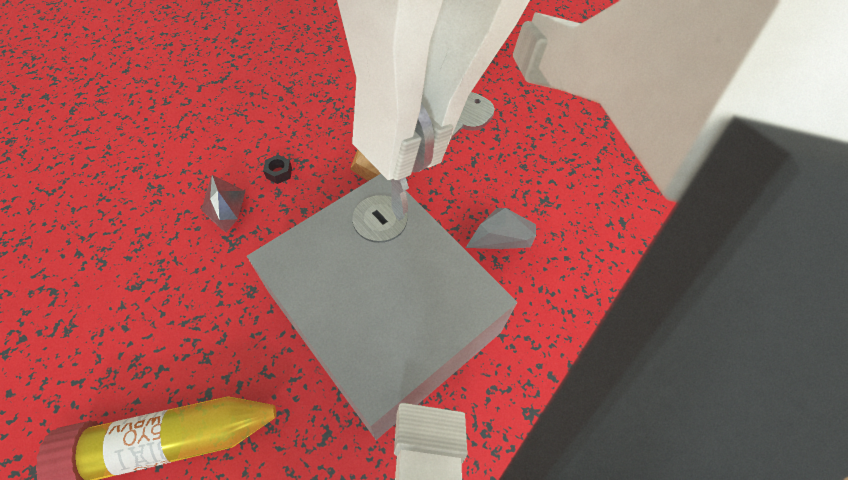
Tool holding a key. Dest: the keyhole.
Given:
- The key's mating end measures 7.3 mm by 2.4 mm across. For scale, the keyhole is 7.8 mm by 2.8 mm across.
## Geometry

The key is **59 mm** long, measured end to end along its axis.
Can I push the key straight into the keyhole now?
No. Tilt the key's upper end 3° towards the camera, pivoting on its tip. Move the key 8 mm left and 9 mm away from the camera. Then slide it straight in.
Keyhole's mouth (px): [379, 217]
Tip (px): [399, 217]
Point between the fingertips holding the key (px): [398, 151]
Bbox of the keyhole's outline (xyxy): [371, 209, 388, 225]
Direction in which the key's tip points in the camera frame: [-0.04, 0.56, 0.83]
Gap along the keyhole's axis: 13 mm
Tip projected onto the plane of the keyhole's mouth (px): [400, 234]
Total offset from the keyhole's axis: 12 mm
